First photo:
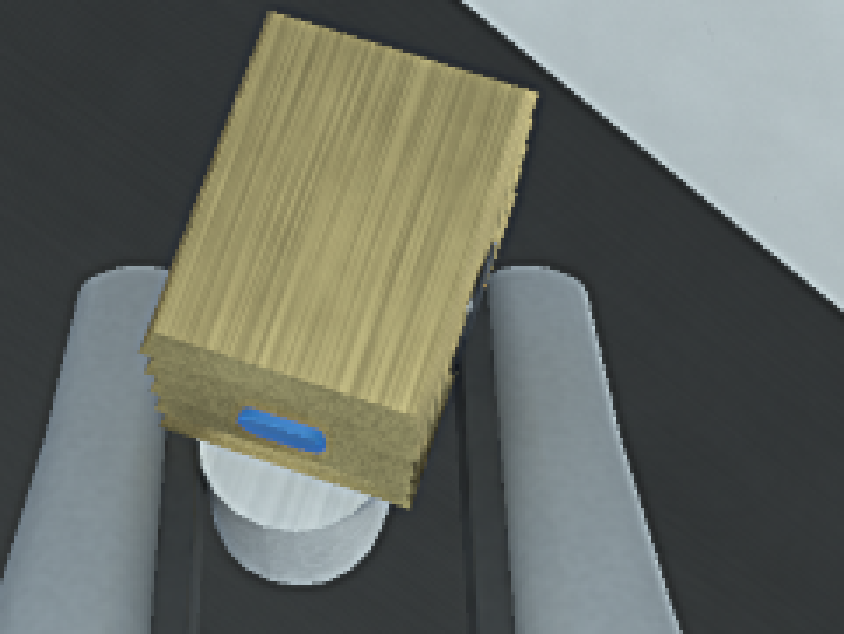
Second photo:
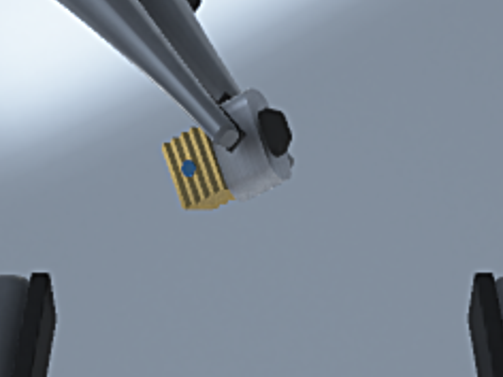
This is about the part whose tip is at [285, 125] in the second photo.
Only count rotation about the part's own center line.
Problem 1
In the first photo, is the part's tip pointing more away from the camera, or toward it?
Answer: Away

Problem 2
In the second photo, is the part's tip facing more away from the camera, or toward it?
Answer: Toward

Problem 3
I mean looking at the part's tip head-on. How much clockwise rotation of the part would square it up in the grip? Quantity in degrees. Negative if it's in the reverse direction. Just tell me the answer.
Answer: 18.6

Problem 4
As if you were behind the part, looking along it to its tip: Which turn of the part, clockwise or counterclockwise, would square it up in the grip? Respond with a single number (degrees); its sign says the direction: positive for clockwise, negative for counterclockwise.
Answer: -18.6
